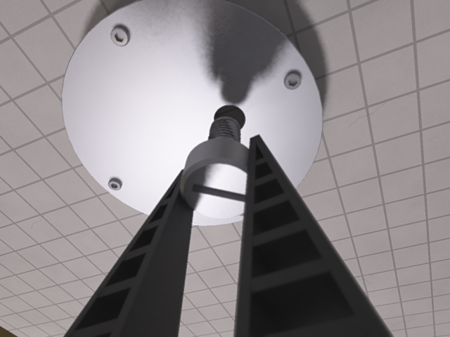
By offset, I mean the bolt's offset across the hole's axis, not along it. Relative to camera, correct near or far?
Far

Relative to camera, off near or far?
Near

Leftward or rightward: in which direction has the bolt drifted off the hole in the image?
Leftward

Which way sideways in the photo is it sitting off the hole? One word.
left

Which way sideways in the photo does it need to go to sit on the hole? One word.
right
